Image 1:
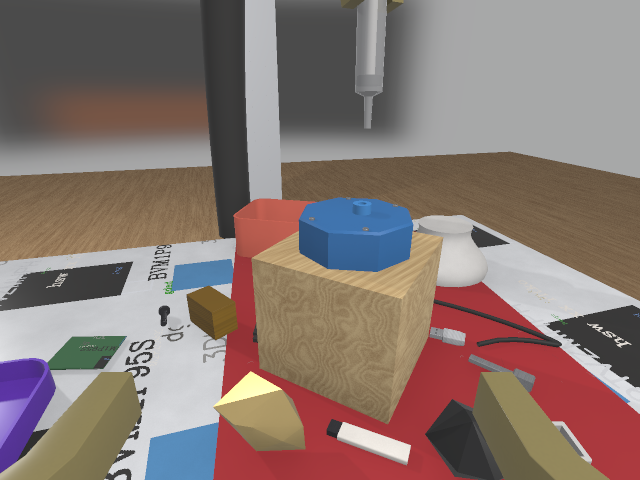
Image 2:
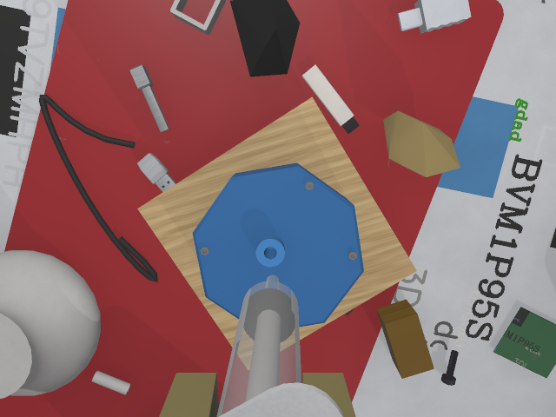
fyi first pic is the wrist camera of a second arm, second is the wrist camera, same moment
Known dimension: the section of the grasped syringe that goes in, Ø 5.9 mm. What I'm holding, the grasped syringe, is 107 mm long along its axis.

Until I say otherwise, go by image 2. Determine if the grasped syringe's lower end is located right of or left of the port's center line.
Right

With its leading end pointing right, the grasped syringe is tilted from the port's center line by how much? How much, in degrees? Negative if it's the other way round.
1

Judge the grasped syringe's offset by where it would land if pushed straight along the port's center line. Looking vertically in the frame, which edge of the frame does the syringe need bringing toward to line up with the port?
The bottom edge

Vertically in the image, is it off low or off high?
High

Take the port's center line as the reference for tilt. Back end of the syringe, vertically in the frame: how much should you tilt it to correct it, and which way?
4°, up

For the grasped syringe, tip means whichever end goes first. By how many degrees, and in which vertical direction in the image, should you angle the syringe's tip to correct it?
4° down
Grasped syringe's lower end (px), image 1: (367, 128)
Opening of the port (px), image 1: (362, 203)
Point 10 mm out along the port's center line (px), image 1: (363, 190)
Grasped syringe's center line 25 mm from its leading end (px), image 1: (368, 89)
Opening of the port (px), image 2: (270, 253)
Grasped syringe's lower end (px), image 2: (272, 280)
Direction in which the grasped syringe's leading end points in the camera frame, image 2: [0.02, -0.22, 0.97]
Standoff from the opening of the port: 56.2 mm
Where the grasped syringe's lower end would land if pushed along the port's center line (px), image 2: (273, 245)
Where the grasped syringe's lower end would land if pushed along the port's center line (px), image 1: (363, 204)

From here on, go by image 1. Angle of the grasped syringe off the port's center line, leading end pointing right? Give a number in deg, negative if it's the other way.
1

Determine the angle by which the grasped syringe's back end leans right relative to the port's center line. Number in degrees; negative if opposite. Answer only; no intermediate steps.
-1
